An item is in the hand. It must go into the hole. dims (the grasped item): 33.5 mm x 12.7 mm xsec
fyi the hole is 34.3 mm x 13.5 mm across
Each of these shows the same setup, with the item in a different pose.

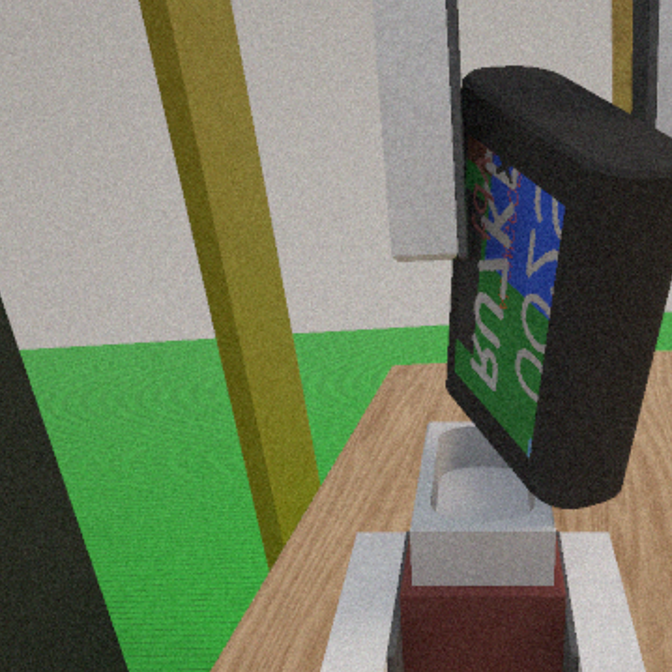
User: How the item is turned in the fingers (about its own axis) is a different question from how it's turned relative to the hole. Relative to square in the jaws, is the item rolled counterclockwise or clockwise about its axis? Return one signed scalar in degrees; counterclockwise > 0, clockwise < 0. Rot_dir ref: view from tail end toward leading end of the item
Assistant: 26
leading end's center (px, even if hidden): [528, 433]
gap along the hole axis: 6 mm

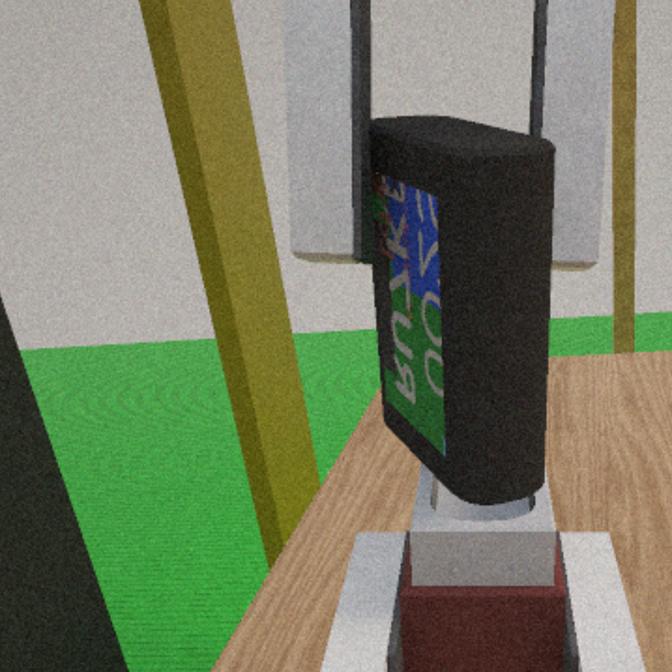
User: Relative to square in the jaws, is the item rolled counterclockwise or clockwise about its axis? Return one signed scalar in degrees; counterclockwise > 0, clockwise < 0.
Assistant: 26
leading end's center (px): [458, 451]
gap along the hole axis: 2 mm

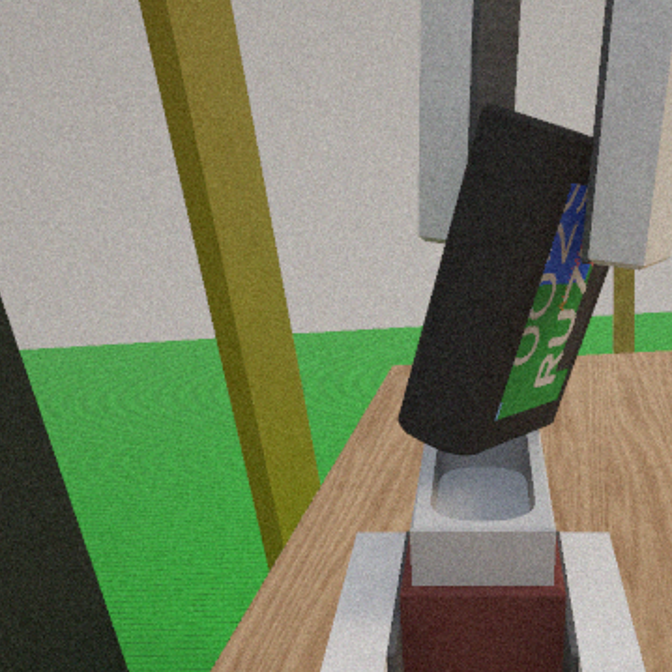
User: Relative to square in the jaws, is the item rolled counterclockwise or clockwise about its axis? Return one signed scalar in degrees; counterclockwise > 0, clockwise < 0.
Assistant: 1
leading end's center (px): [480, 423]
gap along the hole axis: 3 mm

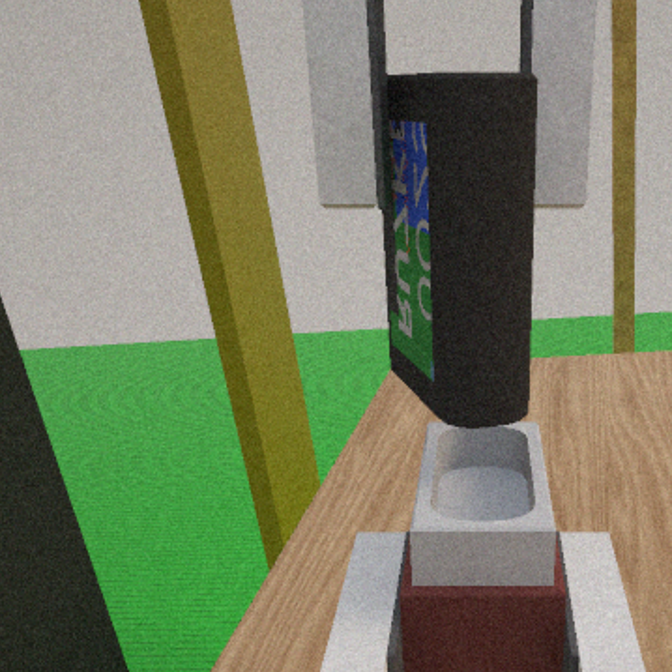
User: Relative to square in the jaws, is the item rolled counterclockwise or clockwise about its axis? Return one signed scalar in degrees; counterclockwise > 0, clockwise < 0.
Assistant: 20
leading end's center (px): [454, 391]
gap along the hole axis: 8 mm

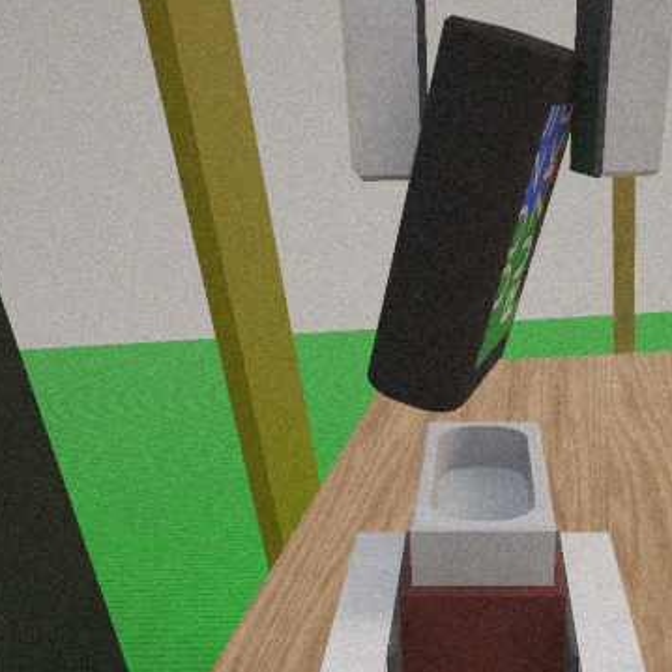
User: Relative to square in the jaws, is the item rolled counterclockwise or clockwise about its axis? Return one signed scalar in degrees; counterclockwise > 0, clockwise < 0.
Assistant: -26
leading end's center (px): [440, 366]
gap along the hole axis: 13 mm

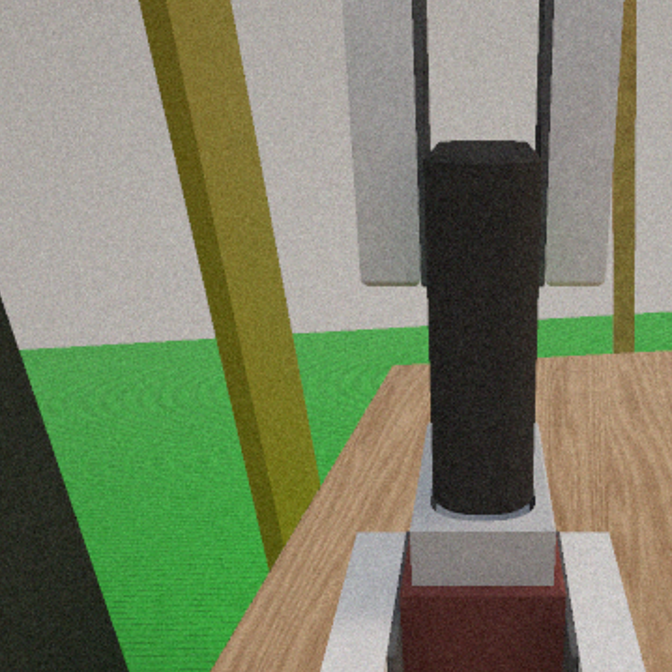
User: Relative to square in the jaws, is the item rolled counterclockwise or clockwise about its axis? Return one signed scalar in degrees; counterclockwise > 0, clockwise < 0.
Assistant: 0
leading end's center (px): [482, 465]
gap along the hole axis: 0 mm

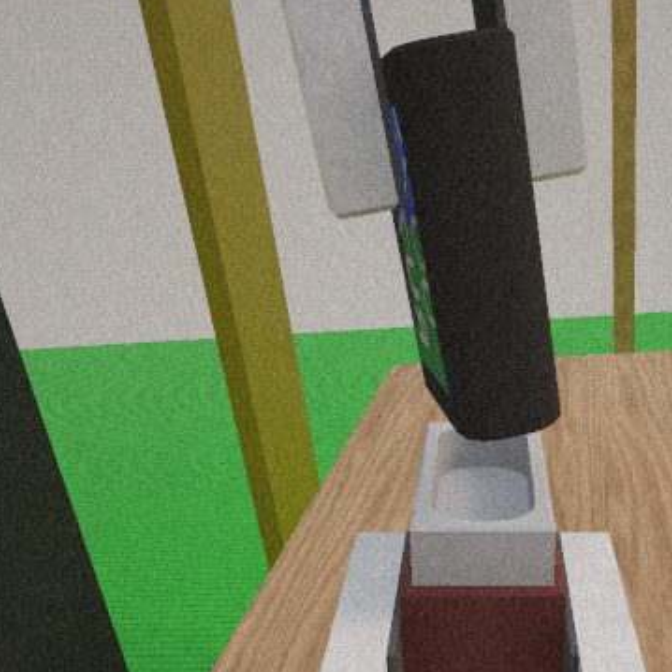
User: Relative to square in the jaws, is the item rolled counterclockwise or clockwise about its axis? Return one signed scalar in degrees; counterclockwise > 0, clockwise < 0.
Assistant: 0
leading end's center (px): [487, 401]
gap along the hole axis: 11 mm
